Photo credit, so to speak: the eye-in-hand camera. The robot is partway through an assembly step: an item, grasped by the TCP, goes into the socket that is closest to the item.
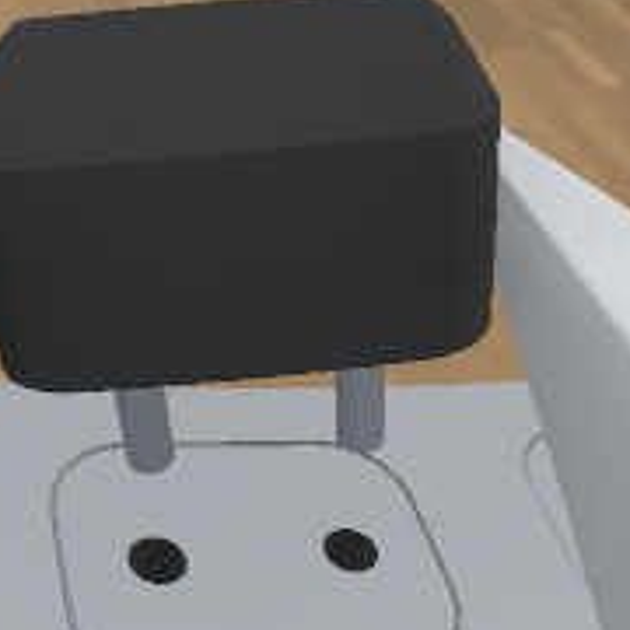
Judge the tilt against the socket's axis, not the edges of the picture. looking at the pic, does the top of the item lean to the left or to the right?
left

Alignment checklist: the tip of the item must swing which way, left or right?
left

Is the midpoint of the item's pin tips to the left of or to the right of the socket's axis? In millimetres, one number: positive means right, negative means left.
-4

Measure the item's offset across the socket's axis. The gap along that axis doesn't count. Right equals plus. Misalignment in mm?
-4 mm

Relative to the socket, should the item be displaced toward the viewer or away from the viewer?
Toward the viewer

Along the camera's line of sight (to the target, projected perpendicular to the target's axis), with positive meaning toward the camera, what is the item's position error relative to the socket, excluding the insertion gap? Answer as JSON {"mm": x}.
{"mm": -4}

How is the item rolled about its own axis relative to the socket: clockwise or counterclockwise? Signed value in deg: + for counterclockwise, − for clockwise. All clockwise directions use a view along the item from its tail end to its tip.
-11

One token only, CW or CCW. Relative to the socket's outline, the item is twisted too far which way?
CW

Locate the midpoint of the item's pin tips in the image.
(256, 451)

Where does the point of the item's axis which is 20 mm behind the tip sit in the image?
(239, 276)

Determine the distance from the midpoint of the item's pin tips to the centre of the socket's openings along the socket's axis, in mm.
9

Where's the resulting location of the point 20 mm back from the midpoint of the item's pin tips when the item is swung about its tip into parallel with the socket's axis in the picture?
(316, 284)

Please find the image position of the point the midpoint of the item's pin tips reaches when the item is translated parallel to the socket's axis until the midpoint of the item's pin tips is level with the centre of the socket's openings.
(232, 515)
